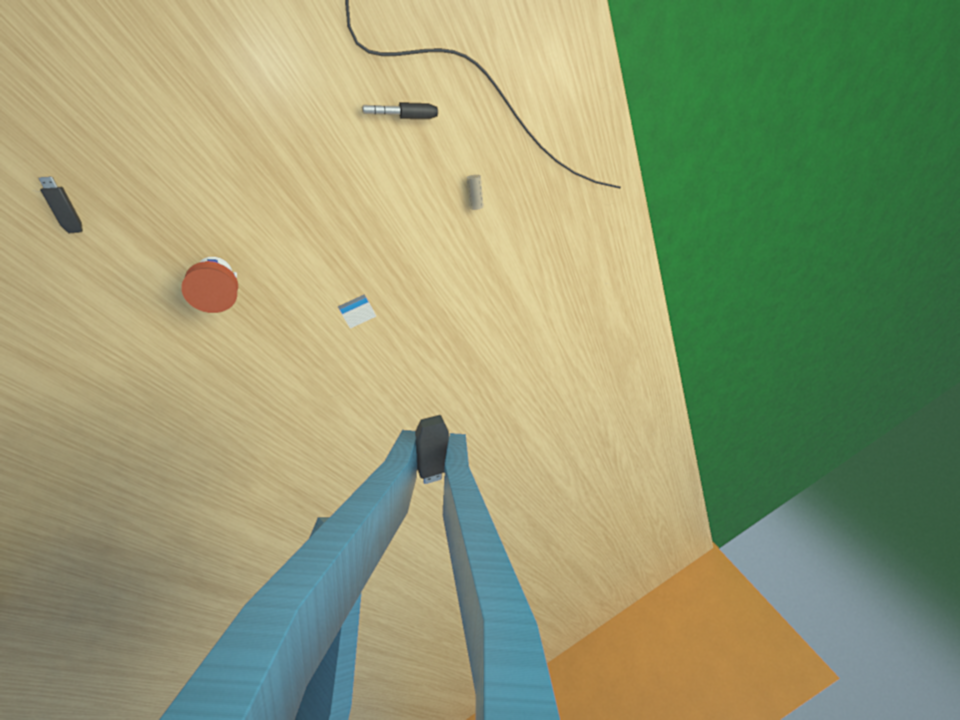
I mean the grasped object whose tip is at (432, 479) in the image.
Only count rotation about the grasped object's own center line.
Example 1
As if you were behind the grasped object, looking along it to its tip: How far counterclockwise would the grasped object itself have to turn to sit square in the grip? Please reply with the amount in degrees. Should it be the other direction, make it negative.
-24
